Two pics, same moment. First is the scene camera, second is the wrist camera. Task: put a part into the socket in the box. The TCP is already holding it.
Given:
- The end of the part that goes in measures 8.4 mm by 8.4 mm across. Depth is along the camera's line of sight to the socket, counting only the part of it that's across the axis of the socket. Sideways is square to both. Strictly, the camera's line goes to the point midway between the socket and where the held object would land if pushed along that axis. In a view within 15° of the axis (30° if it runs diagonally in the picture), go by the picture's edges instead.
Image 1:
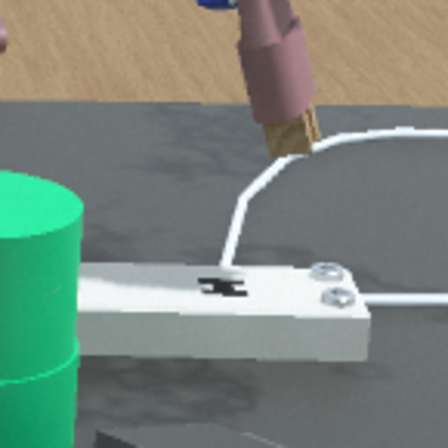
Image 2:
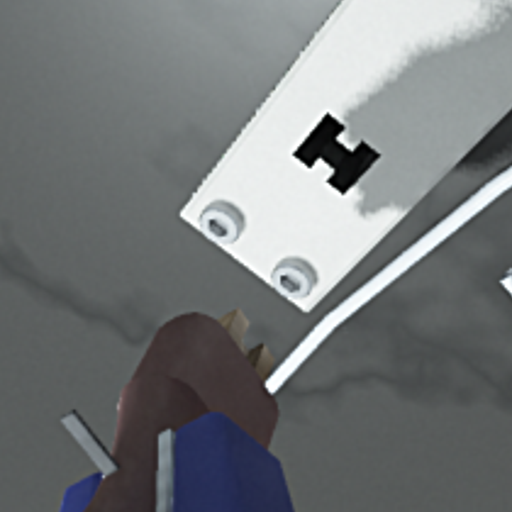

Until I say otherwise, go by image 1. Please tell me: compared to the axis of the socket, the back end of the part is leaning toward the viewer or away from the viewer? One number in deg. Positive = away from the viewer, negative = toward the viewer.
-2

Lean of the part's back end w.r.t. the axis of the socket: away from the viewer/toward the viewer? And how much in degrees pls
toward, 2°

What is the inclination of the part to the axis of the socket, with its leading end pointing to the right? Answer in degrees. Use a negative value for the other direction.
17

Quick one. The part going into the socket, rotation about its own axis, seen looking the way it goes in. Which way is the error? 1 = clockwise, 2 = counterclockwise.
1

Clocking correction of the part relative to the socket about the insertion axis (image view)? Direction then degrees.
CCW 20 deg

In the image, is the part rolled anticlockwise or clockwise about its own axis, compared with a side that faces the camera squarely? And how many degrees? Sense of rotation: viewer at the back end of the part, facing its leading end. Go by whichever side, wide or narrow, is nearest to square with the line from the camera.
Unclear from this view: probably between 40° clockwise and 7° clockwise. A closer look or another angle would help.

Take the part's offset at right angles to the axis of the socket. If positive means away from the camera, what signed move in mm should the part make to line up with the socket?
-4.8 mm

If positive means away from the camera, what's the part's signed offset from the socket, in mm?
+4.8 mm
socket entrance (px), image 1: (223,287)
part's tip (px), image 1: (295,148)
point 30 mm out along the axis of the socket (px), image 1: (234,141)
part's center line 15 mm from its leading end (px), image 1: (278,76)
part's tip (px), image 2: (231,345)
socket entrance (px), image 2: (335,155)
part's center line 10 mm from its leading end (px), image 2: (214,384)
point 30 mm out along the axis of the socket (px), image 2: (255,290)
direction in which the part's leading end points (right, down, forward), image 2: [0.20, -0.57, 0.80]
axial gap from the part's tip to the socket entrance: 28.0 mm
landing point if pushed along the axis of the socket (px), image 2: (304,221)
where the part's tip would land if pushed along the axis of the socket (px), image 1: (283,283)

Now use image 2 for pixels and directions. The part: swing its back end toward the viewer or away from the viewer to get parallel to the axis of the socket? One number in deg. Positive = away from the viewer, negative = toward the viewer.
17

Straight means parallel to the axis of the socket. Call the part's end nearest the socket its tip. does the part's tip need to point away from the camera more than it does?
no
